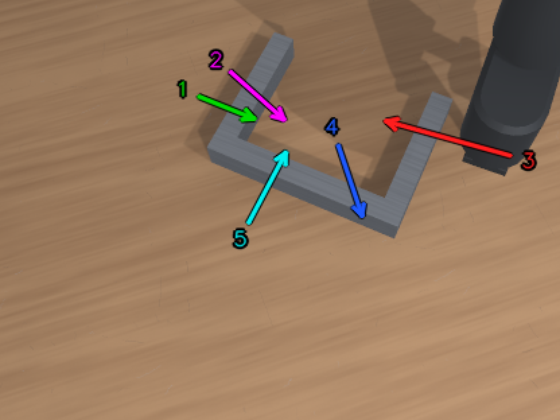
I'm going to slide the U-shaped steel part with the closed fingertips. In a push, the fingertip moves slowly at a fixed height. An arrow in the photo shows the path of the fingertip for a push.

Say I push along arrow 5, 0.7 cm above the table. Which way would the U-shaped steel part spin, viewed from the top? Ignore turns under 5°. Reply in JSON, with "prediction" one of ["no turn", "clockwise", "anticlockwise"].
{"prediction": "clockwise"}
